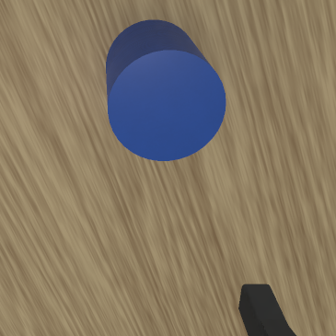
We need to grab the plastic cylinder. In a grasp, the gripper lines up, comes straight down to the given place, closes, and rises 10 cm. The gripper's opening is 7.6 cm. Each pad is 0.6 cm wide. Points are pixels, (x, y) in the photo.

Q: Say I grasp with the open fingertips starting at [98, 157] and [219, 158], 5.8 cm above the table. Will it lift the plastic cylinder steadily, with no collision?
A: No.
